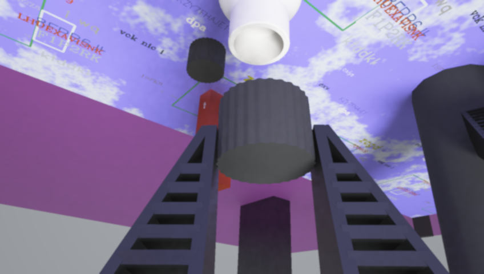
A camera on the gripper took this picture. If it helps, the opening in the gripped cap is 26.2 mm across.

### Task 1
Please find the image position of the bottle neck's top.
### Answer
(258, 45)
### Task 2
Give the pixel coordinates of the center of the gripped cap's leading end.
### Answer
(263, 106)
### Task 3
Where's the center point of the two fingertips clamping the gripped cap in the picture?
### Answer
(264, 136)
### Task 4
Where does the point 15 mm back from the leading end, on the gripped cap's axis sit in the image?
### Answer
(264, 143)
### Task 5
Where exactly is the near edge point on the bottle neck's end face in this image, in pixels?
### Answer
(258, 23)
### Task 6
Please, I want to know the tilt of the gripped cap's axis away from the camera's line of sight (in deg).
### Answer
55°
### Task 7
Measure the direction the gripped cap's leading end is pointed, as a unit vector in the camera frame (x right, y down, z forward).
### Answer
[0.01, -0.87, 0.49]
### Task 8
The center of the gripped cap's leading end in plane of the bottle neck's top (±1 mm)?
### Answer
no
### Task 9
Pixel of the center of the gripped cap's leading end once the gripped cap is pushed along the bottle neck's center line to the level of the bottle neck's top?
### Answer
(264, 43)
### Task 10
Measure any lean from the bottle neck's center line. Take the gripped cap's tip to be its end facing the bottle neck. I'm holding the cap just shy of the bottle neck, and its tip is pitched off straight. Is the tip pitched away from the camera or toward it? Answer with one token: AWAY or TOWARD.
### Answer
AWAY
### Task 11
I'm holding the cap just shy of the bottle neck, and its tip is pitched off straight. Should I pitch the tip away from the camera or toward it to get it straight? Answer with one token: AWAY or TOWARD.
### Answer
TOWARD
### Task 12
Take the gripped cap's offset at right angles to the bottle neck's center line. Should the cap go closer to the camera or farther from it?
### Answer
Farther
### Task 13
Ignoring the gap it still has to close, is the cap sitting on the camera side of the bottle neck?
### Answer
Yes
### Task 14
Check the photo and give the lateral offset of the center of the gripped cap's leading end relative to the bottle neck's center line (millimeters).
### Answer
2.6 mm
